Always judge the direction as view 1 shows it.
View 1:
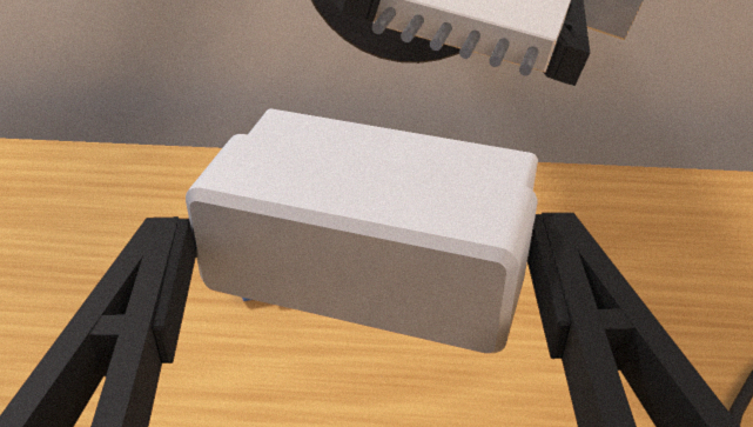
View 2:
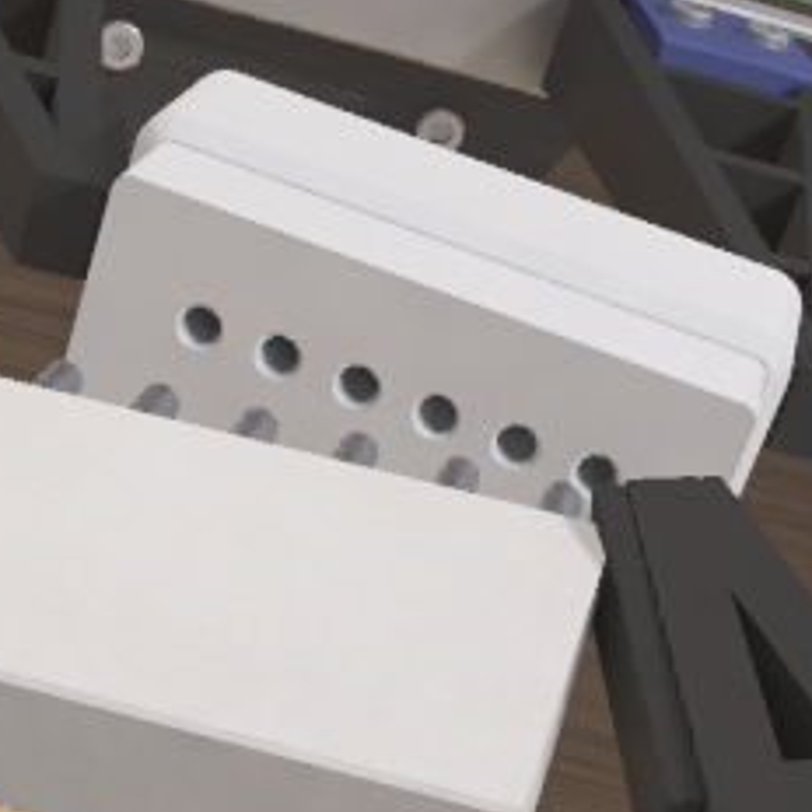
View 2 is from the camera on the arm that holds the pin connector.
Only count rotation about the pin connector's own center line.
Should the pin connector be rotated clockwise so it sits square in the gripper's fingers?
Yes
